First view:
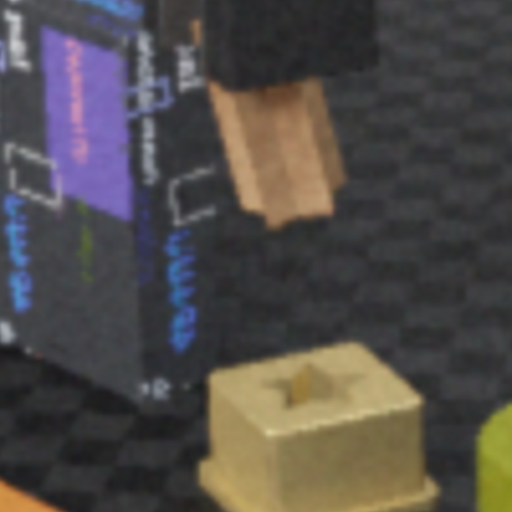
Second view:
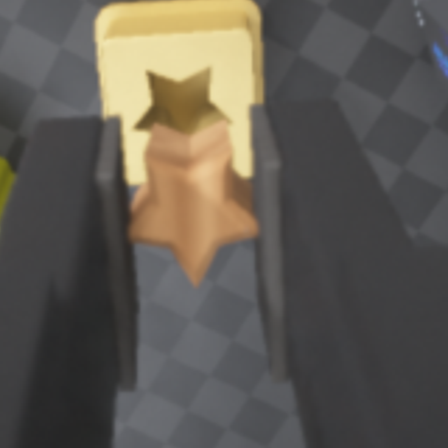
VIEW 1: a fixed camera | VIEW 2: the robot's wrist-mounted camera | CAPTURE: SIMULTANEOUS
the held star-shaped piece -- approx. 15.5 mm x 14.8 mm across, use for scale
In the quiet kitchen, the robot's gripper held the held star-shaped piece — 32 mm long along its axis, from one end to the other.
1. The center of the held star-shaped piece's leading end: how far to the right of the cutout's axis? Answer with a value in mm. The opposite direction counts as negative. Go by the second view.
+1.7
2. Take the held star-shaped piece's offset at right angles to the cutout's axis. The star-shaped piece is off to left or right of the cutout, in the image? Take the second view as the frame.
Right
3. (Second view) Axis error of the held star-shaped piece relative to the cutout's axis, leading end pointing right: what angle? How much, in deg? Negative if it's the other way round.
+1
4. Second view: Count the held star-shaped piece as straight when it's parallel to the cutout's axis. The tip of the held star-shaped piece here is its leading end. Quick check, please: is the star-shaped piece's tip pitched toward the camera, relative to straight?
No
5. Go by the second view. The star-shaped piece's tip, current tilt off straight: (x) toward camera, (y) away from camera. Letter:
y
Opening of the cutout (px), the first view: [314, 386]
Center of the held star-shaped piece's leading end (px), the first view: [297, 207]
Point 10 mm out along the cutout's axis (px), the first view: [312, 324]
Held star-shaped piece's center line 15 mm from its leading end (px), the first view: [273, 117]
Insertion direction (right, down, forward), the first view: [0.02, 0.94, 0.35]
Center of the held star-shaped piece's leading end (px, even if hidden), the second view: [193, 168]
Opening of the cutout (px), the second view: [181, 110]
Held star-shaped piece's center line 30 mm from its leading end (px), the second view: [191, 211]
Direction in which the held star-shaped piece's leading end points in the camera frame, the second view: [0.06, -0.15, 0.99]
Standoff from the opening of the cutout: 28.1 mm
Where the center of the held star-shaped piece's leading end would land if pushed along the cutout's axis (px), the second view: [192, 104]
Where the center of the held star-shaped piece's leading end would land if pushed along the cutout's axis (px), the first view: [304, 383]
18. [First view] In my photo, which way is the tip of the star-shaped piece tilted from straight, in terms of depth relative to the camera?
Away from the camera
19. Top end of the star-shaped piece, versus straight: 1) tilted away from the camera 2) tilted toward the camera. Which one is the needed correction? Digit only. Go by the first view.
1
